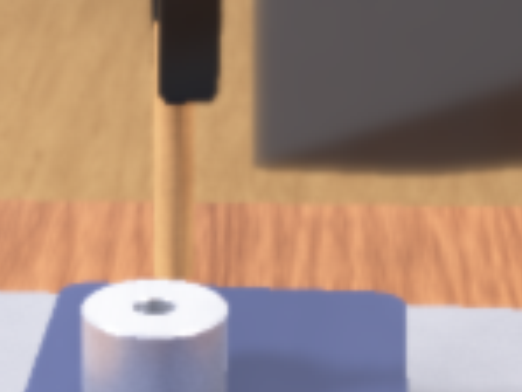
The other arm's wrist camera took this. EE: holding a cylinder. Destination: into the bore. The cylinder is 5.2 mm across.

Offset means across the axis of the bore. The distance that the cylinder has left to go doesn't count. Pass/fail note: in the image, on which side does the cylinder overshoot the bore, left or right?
Right
